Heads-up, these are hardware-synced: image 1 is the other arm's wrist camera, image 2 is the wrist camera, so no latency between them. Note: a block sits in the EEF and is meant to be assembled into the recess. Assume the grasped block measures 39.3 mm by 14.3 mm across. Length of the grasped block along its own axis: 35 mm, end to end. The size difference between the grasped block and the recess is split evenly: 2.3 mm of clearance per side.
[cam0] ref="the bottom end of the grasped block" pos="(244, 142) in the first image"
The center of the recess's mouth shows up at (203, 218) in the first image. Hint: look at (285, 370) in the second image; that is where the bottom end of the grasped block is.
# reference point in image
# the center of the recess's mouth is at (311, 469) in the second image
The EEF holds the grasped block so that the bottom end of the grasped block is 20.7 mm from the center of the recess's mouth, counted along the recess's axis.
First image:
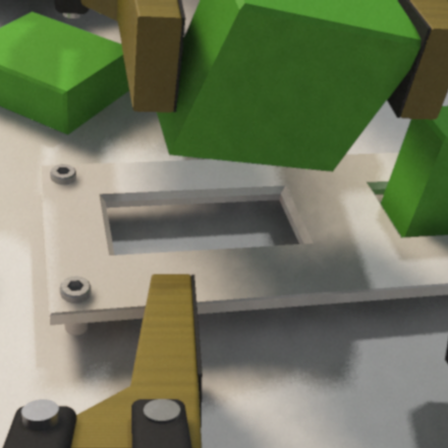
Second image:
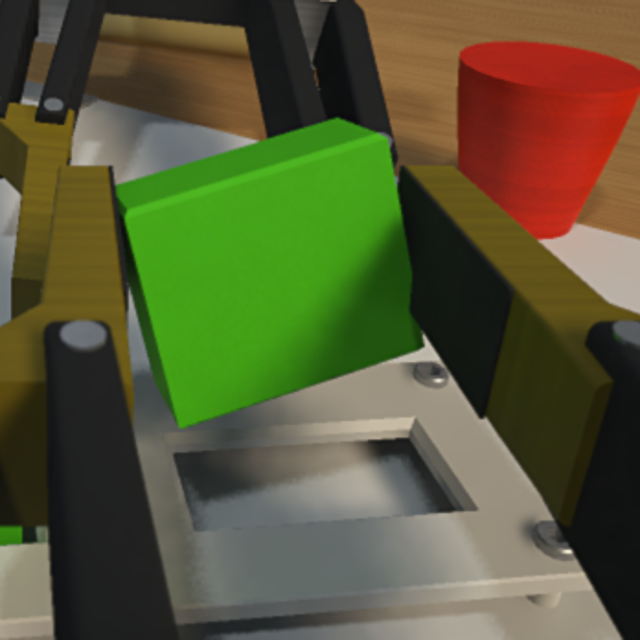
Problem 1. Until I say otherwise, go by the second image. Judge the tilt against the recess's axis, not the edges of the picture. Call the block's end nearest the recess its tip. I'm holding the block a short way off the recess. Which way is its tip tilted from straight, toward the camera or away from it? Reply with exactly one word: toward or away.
toward
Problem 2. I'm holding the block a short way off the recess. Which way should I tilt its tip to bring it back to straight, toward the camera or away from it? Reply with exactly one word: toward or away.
away
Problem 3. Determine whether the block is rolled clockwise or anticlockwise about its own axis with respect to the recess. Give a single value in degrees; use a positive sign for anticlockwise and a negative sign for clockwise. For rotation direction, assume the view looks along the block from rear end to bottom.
5
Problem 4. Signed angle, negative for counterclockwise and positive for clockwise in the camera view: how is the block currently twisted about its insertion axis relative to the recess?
-5°
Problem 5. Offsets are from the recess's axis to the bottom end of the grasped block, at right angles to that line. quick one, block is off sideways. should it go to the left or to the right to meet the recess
to the right
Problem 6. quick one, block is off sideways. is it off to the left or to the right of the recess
to the left
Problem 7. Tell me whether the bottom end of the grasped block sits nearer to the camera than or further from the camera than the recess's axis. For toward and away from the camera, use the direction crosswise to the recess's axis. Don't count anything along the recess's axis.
Nearer
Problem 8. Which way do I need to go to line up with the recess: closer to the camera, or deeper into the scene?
Deeper into the scene.
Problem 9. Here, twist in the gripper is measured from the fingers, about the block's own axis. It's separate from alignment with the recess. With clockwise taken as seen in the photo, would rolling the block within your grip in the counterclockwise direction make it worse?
Yes
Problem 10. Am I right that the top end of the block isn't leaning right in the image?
Yes
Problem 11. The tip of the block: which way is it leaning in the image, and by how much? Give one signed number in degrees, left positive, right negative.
-17°
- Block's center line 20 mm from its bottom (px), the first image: (287, 68)
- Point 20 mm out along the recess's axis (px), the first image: (214, 146)
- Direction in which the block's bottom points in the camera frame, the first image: [-0.34, 0.59, 0.73]
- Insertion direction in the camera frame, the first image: [-0.08, 0.73, 0.68]
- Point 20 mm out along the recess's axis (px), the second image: (325, 371)
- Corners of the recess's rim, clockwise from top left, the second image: (170, 438), (411, 422), (466, 504), (195, 524)
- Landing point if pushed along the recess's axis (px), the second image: (272, 472)
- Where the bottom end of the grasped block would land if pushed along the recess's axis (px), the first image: (230, 216)
